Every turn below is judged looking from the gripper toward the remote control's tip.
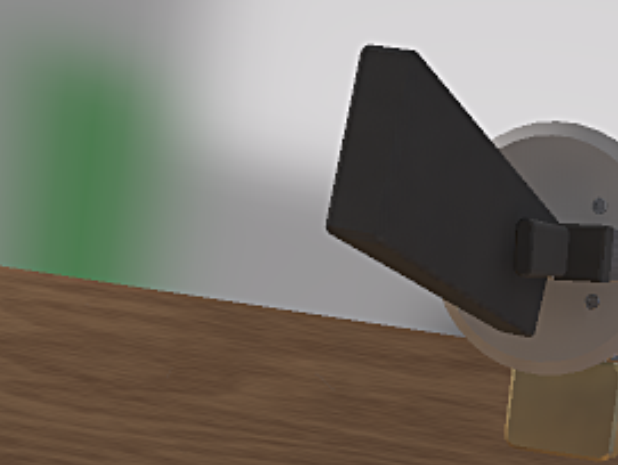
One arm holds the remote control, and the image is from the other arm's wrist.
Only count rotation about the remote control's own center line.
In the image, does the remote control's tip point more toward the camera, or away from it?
toward
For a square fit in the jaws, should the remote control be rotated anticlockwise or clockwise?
clockwise
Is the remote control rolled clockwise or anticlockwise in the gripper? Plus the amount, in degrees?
anticlockwise, 6.9 degrees
